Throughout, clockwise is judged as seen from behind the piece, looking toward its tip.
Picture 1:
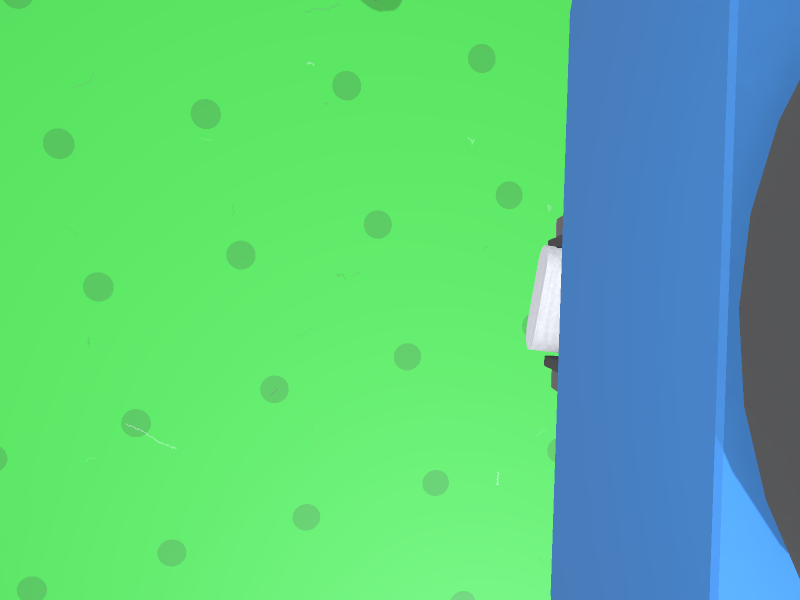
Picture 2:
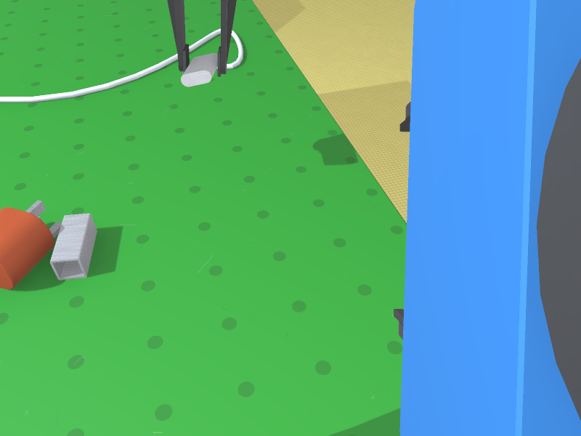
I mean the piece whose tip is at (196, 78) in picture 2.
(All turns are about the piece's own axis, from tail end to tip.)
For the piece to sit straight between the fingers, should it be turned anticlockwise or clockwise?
anticlockwise
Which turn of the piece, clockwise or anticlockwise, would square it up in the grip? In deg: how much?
anticlockwise, 17.4°
